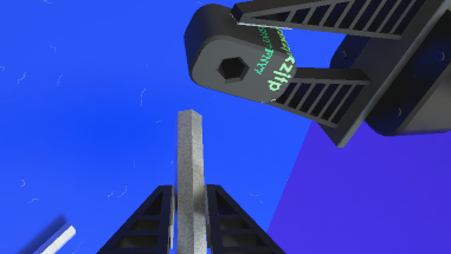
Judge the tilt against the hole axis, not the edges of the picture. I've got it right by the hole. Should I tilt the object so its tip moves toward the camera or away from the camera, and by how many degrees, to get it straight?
Tip away from the camera, 7°
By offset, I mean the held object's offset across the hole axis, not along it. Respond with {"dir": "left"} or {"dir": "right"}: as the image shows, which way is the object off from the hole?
{"dir": "left"}
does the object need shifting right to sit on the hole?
yes
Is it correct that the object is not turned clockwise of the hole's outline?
Yes
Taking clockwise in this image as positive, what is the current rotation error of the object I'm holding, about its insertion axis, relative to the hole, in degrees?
-10°
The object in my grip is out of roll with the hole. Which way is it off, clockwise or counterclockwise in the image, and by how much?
Counterclockwise, by 10°.
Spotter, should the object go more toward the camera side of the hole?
Yes
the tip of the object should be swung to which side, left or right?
left
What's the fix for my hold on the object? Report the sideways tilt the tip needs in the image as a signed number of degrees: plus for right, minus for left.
-6°
